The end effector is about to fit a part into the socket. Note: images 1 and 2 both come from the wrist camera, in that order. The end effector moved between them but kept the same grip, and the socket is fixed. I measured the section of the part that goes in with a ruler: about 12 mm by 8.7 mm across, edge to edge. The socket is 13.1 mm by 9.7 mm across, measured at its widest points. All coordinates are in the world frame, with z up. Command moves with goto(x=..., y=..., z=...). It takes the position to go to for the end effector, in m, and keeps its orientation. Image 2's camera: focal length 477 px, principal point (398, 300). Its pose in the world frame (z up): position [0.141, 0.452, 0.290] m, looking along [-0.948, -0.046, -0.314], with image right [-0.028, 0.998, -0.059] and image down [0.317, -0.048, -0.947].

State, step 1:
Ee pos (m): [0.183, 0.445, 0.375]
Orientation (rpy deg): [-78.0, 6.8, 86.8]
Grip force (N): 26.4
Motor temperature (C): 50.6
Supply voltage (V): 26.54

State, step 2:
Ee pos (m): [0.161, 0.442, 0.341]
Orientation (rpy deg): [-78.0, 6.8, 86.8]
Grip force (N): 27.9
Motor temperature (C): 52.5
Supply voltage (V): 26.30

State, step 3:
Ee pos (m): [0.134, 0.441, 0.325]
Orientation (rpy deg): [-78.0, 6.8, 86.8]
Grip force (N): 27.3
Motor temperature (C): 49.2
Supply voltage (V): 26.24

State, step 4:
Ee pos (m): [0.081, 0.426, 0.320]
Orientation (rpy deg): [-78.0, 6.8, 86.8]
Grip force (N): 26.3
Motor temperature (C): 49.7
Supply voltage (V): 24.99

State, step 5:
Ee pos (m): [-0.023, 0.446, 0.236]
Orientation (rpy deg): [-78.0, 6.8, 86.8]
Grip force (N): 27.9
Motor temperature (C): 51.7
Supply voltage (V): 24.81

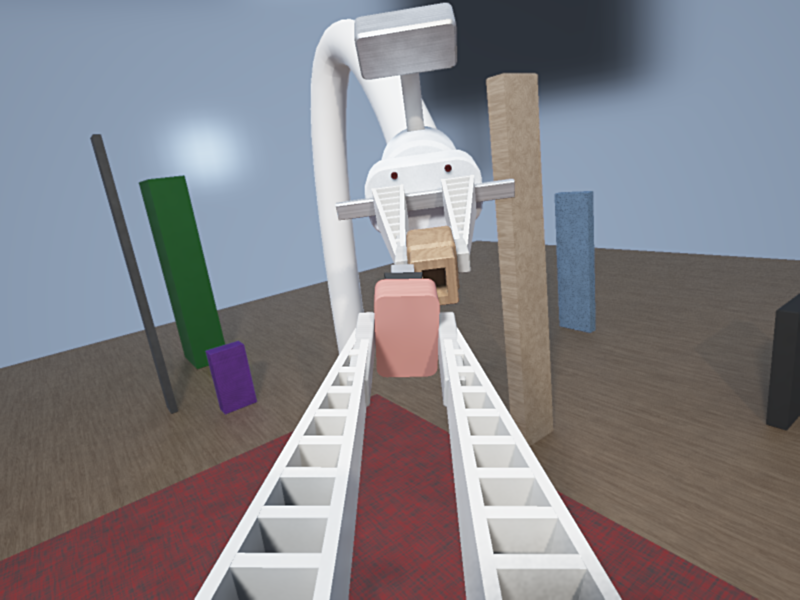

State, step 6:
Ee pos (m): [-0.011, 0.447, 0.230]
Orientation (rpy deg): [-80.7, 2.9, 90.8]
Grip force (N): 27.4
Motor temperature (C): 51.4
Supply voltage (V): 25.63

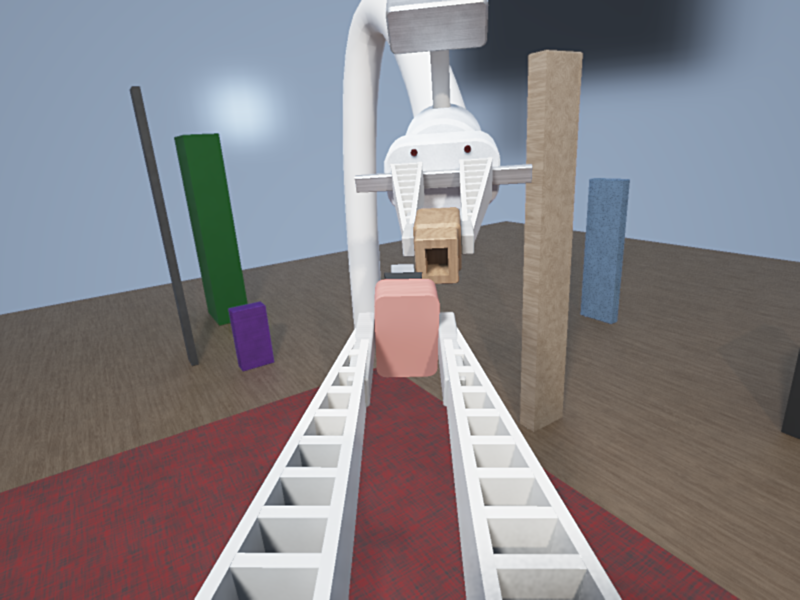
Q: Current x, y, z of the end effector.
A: [-0.011, 0.447, 0.230]
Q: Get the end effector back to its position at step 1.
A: goto(x=0.183, y=0.445, z=0.375)
